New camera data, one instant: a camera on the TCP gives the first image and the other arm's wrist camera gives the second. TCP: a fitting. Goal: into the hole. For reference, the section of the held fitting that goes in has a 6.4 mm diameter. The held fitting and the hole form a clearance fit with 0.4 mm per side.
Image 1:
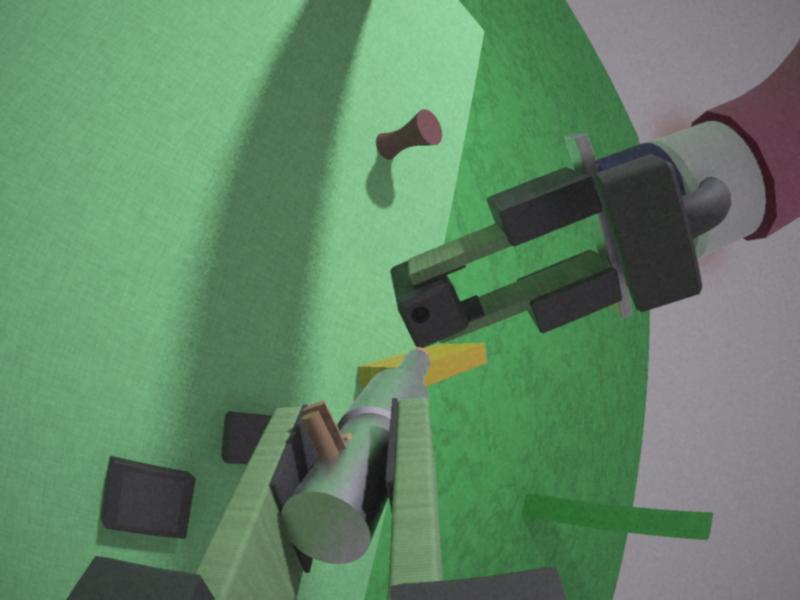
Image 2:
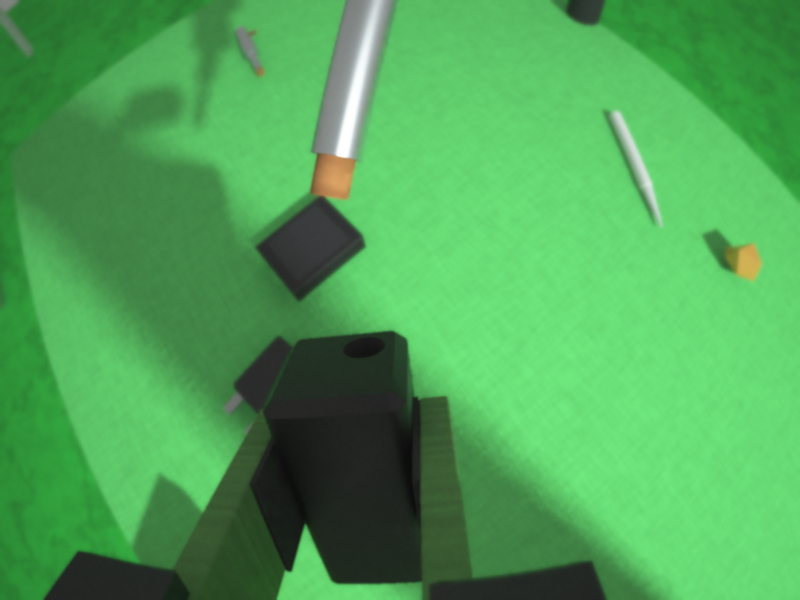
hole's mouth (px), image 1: [420, 315]
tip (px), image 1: [419, 356]
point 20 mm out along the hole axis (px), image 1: [427, 338]
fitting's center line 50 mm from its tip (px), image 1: [388, 415]
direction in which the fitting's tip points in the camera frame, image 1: [0.19, -0.15, 0.97]
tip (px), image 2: [328, 196]
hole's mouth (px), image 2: [363, 347]
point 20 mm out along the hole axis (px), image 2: [344, 233]
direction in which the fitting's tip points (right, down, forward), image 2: [-0.20, 0.95, 0.24]
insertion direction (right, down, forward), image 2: [0.12, 0.92, 0.38]
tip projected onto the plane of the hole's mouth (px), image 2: [352, 335]
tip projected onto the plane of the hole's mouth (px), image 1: [411, 325]
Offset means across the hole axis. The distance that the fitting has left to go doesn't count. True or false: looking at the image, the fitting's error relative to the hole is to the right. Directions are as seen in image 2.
False
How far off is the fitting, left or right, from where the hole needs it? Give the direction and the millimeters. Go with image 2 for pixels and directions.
1.5 mm left
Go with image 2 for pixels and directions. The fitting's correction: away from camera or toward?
Toward the camera.
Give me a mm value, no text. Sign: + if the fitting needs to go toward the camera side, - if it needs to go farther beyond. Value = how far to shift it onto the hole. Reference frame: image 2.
5.1
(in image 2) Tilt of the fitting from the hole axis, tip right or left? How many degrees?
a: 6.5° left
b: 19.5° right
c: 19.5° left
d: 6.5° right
c
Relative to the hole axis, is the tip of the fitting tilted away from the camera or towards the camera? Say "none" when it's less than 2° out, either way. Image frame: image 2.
towards
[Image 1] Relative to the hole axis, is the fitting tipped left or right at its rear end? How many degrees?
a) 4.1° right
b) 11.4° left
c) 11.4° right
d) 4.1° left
b
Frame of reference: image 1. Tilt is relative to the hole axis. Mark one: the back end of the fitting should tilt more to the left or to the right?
right
